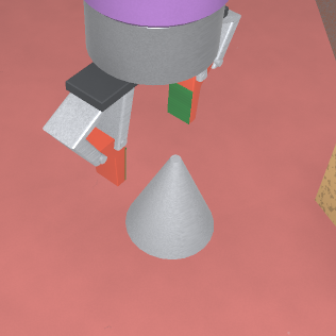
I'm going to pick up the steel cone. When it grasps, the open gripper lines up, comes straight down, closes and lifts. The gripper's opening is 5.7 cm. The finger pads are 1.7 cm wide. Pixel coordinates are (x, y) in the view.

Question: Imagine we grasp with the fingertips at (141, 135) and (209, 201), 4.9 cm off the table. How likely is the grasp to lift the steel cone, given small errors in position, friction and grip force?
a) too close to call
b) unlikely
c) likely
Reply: a
